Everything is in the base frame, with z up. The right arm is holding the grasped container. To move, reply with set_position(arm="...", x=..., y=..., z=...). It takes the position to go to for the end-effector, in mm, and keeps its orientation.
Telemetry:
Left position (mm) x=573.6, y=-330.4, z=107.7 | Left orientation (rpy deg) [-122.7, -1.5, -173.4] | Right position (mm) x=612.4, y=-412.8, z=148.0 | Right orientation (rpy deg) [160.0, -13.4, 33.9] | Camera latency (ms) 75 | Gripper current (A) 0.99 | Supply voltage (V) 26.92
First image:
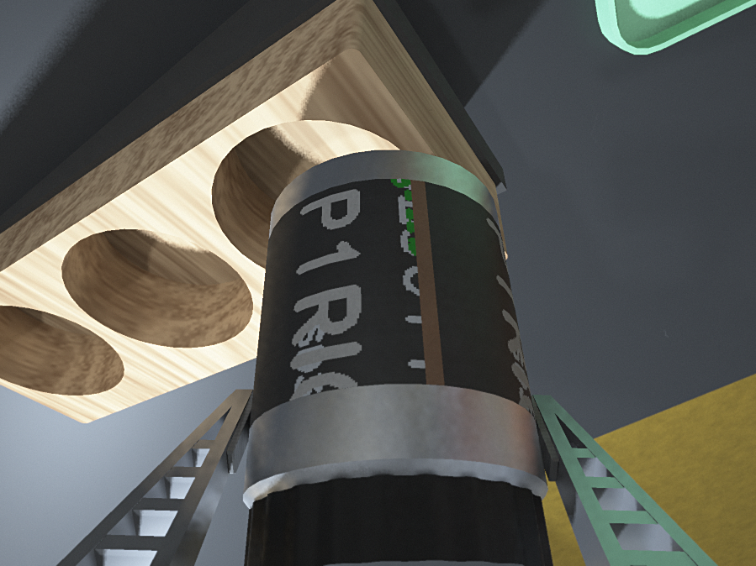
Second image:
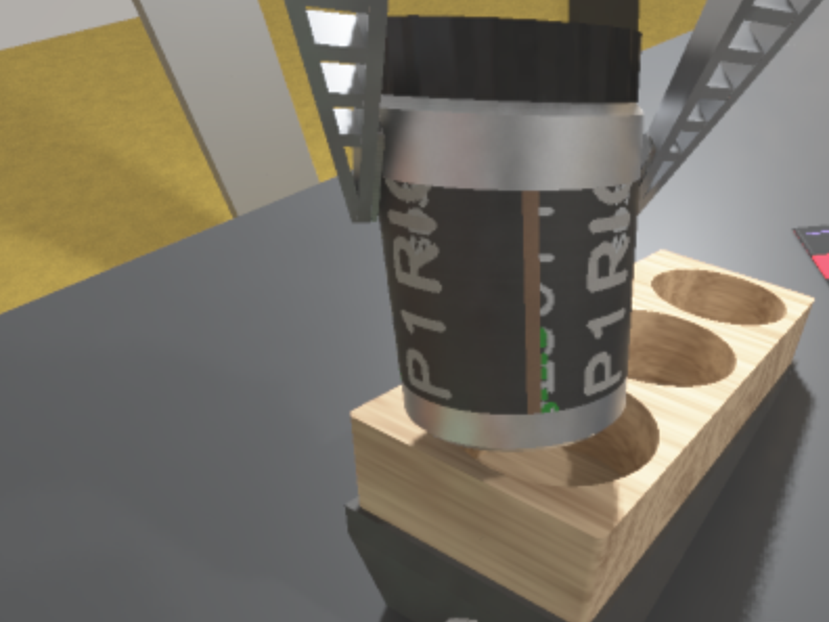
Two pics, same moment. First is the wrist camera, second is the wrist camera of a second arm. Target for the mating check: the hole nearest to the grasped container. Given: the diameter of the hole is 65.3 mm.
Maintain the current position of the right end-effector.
set_position(arm="right", x=612.4, y=-412.8, z=148.0)
